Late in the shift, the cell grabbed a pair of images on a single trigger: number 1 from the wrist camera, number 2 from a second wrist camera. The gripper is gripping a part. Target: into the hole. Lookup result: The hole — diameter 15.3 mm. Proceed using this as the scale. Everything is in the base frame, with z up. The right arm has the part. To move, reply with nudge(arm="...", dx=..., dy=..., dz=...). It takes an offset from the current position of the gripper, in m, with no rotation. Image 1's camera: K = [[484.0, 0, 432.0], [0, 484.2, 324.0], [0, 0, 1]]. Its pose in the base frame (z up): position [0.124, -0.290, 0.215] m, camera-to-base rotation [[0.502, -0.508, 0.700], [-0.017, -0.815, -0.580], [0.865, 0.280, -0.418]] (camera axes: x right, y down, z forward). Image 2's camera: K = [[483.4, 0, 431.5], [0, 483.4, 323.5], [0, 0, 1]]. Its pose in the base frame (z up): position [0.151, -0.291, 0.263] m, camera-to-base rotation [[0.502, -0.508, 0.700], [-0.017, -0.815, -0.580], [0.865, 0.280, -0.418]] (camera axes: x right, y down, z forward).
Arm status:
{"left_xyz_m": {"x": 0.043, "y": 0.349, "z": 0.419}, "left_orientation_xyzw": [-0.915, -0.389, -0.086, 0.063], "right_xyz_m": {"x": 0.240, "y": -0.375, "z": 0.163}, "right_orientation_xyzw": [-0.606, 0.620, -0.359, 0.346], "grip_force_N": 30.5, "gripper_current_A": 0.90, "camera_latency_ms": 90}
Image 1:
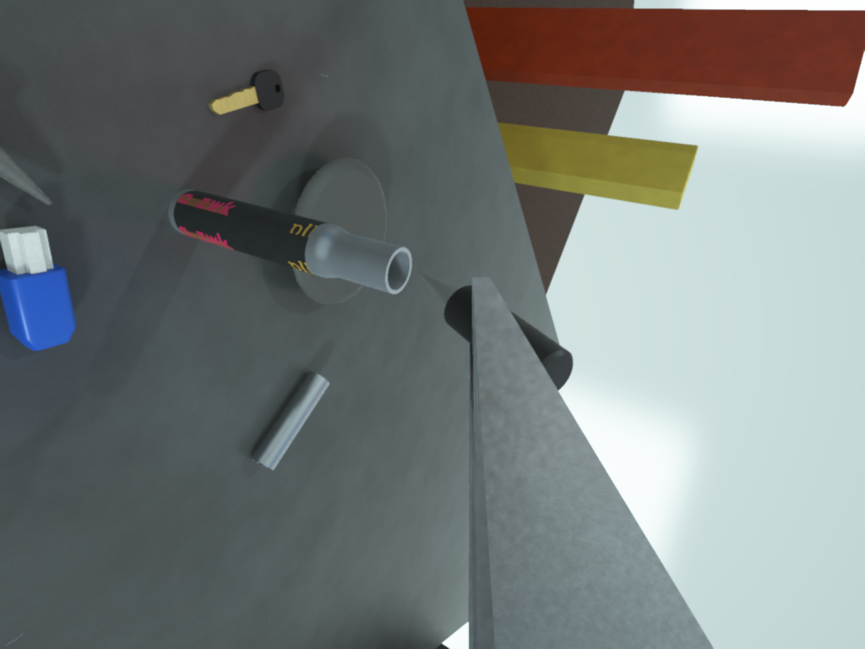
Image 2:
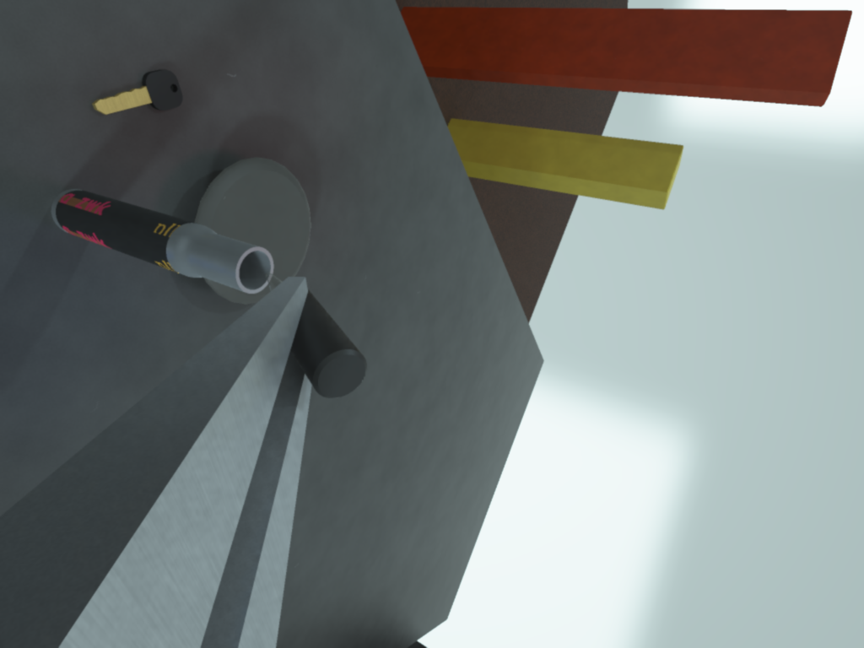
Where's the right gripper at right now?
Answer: {"x": 0.240, "y": -0.375, "z": 0.163}

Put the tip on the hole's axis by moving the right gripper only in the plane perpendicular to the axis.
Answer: nudge(arm="right", dx=0.006, dy=-0.005, dz=0.000)
